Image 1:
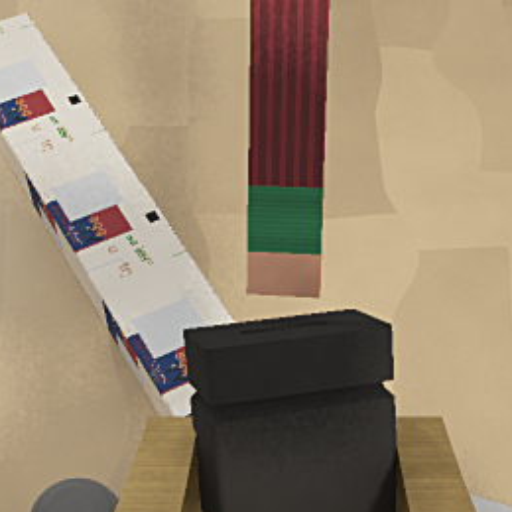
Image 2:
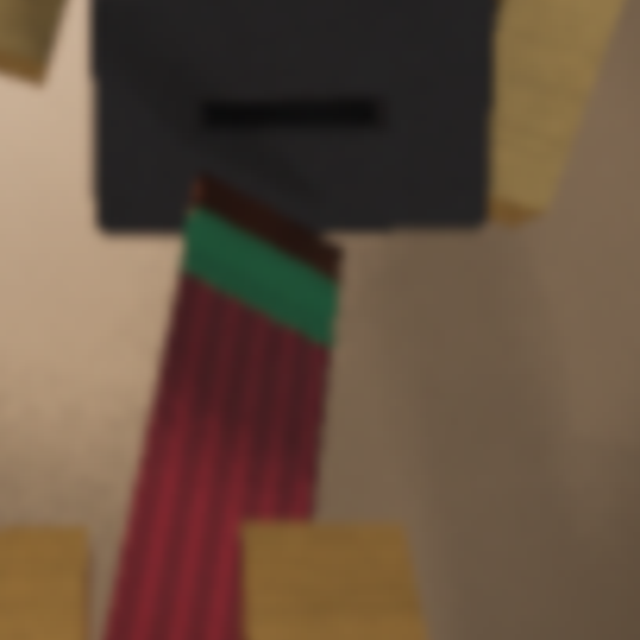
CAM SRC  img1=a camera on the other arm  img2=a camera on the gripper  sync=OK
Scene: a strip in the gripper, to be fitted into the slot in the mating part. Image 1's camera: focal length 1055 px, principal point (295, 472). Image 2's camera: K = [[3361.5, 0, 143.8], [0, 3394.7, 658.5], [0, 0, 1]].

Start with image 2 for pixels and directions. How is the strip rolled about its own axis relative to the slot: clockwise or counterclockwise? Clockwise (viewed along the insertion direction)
clockwise
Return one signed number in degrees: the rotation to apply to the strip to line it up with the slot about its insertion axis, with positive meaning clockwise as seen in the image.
-29
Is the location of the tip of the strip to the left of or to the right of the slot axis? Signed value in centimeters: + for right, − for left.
-0.1
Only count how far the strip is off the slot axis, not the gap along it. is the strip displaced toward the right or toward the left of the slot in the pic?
toward the left
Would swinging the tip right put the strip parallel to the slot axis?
no
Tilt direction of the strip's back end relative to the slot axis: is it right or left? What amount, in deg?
5° left
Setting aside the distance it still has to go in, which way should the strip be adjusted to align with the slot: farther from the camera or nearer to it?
Nearer
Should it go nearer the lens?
Yes
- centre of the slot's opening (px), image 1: (285, 327)
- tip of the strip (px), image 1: (283, 295)
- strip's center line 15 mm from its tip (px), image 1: (286, 129)
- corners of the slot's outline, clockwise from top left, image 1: (242, 331), (322, 321), (326, 323), (246, 333)
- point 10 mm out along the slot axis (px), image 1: (276, 216)
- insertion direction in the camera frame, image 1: [0.07, 0.95, 0.31]
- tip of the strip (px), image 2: (270, 213)
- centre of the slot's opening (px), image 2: (292, 116)
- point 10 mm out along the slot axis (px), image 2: (302, 210)
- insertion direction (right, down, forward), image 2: [0.00, -0.52, 0.86]
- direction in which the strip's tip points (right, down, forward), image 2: [0.09, -0.51, 0.86]
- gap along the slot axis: 0.2 cm
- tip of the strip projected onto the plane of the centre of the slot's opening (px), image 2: (268, 191)
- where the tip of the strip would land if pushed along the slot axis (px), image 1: (285, 320)
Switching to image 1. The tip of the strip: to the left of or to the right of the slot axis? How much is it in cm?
0.0 cm
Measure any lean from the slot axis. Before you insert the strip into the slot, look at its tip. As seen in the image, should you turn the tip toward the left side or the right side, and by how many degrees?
The right side, 5 degrees
